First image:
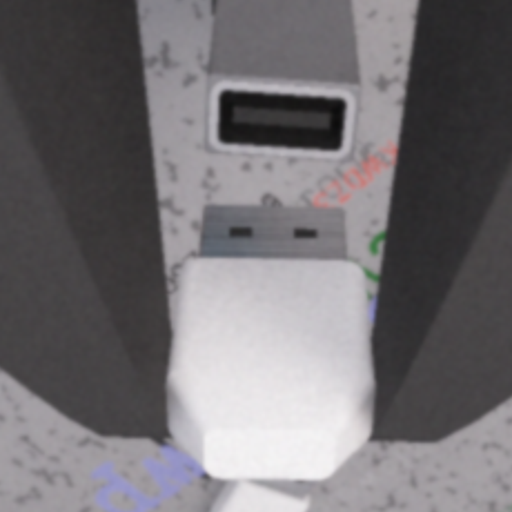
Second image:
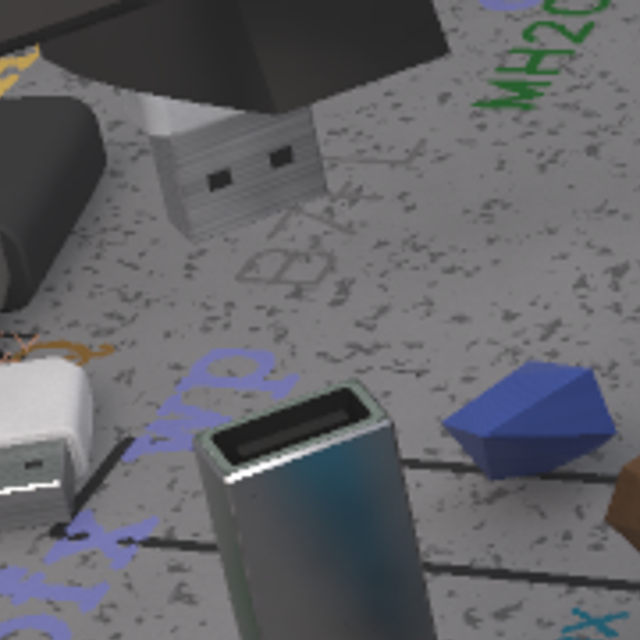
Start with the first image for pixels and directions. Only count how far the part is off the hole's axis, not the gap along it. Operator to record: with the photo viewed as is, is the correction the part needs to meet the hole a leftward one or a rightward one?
Rightward
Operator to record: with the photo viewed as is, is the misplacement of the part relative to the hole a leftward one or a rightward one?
Leftward
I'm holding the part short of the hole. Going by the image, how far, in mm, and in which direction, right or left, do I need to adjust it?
0.8 mm, right
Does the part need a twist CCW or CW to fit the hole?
It needs a 3° twist CW.
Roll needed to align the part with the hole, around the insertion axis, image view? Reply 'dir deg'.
cw 3
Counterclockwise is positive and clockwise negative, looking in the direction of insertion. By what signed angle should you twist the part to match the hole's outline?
-3°
